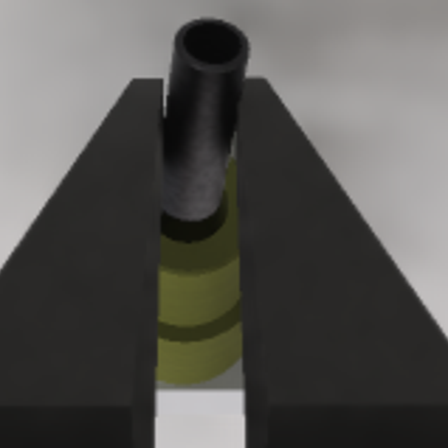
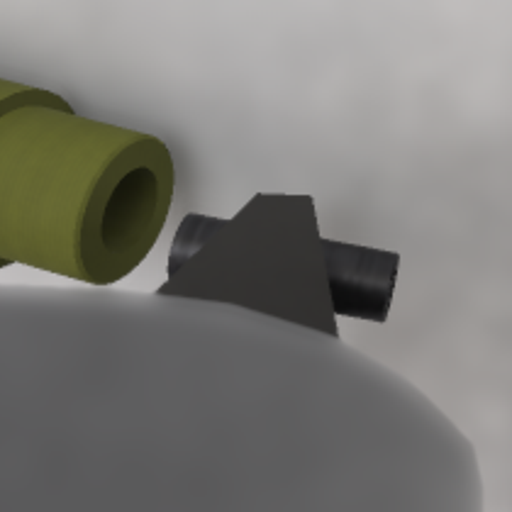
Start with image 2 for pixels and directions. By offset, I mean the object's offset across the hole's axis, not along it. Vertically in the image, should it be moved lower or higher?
Higher
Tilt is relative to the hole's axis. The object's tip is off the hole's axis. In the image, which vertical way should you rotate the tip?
Up
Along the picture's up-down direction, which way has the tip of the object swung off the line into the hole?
Downward
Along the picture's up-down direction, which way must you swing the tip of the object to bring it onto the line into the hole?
Upward
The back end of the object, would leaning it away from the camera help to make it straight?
No
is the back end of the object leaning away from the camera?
yes
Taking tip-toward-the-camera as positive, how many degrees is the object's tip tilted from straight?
8 degrees
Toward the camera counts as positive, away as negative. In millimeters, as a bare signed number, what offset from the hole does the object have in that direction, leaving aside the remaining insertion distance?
2
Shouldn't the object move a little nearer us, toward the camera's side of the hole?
No
